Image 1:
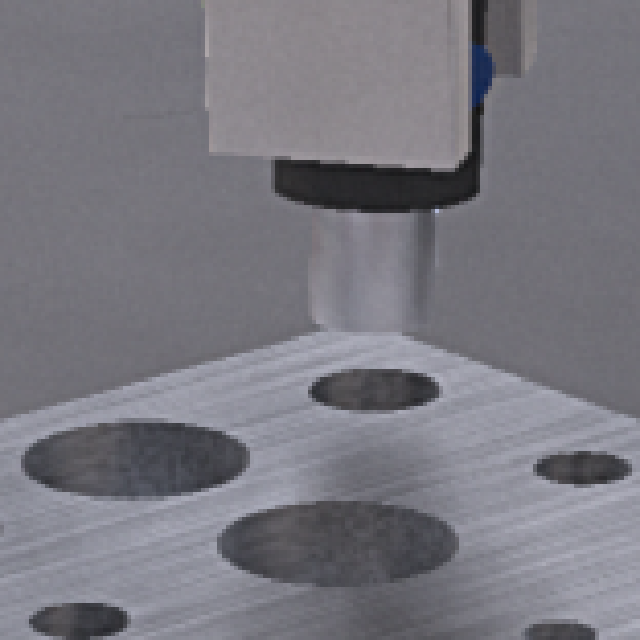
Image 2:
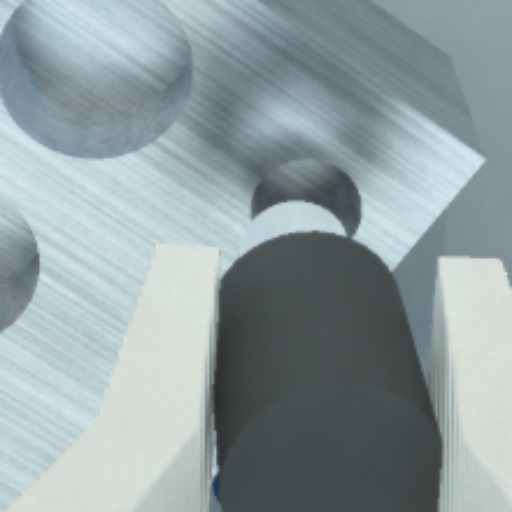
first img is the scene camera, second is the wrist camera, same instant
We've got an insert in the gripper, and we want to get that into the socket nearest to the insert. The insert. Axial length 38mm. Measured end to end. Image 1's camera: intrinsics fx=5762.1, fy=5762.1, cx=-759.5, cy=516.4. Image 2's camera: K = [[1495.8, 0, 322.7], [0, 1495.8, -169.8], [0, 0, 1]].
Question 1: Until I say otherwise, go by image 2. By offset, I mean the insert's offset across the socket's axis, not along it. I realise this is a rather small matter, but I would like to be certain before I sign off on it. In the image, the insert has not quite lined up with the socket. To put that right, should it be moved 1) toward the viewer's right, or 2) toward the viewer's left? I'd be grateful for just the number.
1
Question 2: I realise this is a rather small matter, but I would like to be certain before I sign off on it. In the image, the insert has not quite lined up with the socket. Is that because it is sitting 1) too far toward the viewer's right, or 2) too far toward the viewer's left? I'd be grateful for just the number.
2
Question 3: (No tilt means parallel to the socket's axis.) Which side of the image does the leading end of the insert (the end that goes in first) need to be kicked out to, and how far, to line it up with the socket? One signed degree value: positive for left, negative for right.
-3.4°
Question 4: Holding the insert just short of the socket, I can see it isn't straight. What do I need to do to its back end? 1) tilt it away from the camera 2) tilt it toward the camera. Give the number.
2
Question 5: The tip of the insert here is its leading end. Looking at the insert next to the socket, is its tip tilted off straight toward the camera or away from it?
Its tip is tilted off toward the camera.
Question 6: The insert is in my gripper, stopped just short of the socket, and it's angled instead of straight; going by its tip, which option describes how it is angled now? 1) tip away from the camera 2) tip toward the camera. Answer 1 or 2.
2
